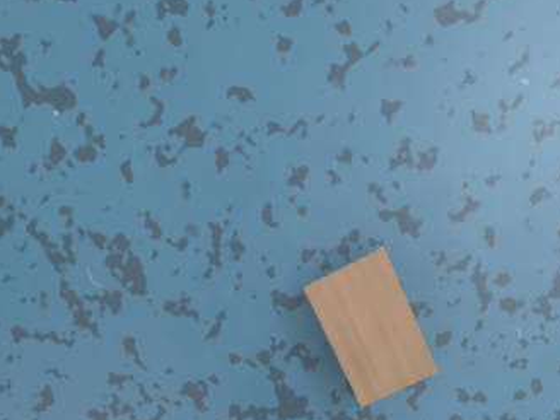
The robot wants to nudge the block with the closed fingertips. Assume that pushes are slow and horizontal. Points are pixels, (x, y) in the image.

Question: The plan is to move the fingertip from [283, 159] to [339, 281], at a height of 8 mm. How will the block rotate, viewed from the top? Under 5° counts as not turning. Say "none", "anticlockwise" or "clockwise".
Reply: none
